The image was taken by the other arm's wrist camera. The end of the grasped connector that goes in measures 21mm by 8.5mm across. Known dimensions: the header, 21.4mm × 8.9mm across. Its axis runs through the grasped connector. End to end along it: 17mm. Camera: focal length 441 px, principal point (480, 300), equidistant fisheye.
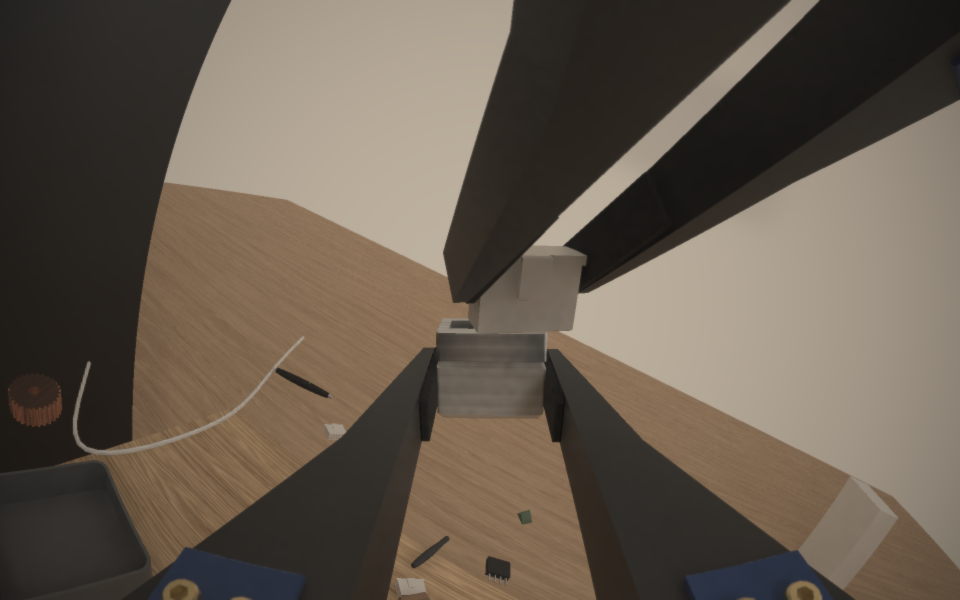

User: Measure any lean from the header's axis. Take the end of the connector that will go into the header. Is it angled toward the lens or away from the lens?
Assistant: Away from the lens

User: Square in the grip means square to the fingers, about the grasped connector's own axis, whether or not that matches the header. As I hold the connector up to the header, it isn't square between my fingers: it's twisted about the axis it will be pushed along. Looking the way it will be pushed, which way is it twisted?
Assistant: Clockwise

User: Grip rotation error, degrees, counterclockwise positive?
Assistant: -10°

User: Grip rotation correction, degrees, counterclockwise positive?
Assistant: +10°

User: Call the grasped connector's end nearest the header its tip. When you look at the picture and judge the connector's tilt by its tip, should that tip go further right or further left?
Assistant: The tip should go further right.

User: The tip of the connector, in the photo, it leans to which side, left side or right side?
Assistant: left

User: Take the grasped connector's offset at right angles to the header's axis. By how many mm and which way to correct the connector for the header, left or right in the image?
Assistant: 7 mm left

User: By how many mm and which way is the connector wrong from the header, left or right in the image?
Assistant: 7 mm right

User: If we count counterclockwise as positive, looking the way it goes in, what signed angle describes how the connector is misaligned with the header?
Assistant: 16°

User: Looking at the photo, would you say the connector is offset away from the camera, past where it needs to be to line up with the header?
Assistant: No
